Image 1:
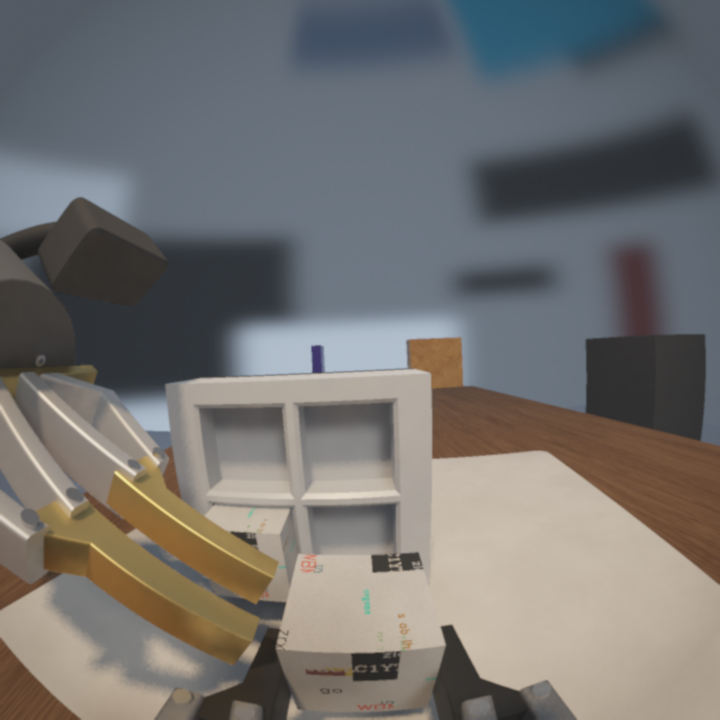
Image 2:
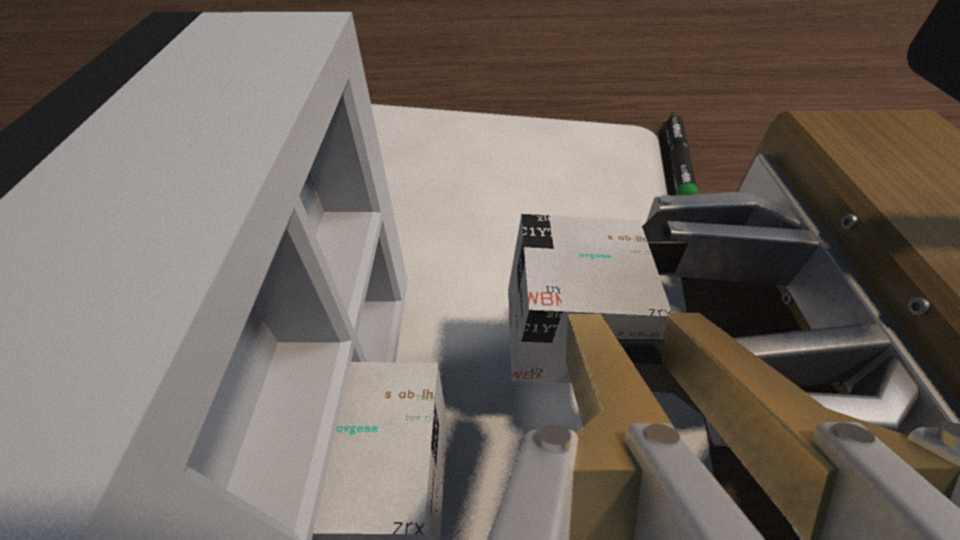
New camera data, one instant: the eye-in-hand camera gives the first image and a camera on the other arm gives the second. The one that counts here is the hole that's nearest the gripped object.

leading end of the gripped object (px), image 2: x=516, y=297
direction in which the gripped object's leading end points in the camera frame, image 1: [-0.02, -0.09, 1.00]
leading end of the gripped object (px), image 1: x=359, y=594
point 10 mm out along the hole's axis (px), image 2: x=413, y=314
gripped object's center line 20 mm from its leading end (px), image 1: x=360, y=637
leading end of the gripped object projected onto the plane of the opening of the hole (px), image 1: x=358, y=533
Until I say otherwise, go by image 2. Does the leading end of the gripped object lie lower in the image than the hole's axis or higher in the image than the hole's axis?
higher
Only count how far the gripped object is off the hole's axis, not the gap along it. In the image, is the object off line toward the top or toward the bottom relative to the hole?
Toward the top
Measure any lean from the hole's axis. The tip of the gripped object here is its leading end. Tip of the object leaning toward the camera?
Yes
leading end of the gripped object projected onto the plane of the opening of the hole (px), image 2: x=381, y=297
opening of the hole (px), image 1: x=353, y=544
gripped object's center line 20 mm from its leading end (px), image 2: x=576, y=300
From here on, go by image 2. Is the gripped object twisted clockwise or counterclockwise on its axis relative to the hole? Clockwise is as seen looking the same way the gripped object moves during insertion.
clockwise
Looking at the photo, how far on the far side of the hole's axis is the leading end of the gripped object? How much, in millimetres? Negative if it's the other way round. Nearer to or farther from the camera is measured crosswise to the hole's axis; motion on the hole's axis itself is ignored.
-3.6
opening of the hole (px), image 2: x=384, y=314
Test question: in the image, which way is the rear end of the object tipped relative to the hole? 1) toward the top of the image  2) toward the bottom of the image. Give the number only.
2
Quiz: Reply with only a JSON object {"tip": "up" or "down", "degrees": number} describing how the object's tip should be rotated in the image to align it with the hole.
{"tip": "down", "degrees": 3}
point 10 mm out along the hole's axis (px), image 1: x=353, y=556
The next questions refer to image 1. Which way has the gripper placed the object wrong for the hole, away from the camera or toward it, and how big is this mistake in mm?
Toward the camera, 6.3 mm.
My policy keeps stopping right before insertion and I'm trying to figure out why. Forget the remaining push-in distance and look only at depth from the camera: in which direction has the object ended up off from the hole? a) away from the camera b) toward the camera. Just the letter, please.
b
